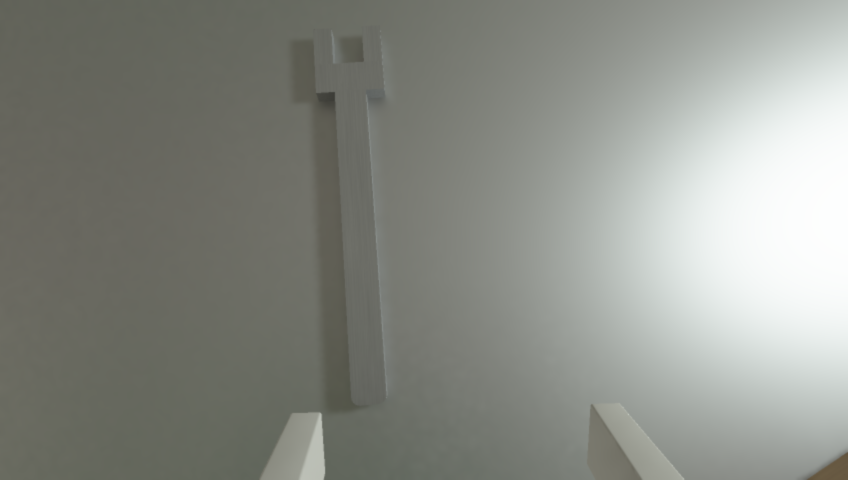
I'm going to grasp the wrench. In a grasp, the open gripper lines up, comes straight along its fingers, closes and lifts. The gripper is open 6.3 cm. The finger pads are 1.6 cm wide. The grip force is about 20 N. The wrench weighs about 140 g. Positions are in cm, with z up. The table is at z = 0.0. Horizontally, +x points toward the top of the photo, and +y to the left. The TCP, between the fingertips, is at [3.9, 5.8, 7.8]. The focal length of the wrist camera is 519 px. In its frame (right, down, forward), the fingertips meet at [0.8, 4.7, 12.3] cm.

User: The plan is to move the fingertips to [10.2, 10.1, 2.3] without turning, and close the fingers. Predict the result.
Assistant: The fingers miss it, and close on air.

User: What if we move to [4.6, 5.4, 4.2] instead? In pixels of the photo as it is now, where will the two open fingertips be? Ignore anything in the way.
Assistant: [358, 397] and [562, 391]

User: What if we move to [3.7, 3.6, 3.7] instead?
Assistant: [414, 428] and [614, 421]

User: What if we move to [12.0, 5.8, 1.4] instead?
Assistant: [359, 193] and [520, 190]

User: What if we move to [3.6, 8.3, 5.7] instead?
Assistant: [242, 441] and [472, 433]

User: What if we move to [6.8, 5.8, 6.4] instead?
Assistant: [336, 321] and [564, 315]
